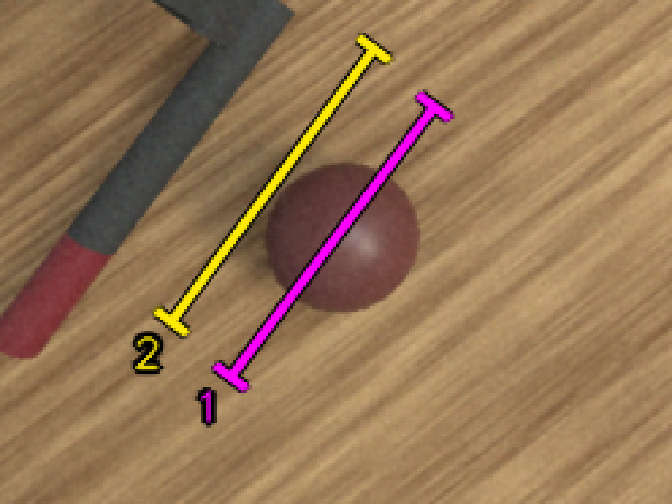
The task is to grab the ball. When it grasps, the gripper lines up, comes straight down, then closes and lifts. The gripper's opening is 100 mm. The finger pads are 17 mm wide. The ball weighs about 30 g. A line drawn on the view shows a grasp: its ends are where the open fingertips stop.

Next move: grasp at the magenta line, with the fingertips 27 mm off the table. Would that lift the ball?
Yes
